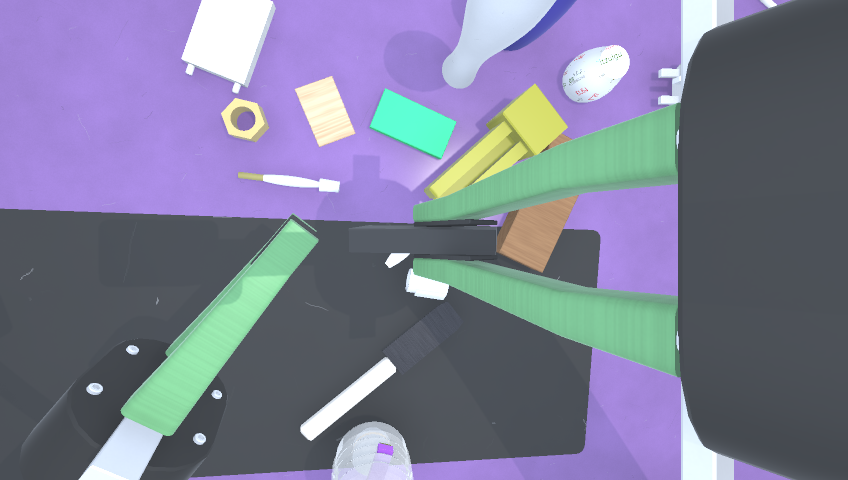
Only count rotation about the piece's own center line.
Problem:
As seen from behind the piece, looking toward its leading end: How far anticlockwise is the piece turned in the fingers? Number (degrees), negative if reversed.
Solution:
5
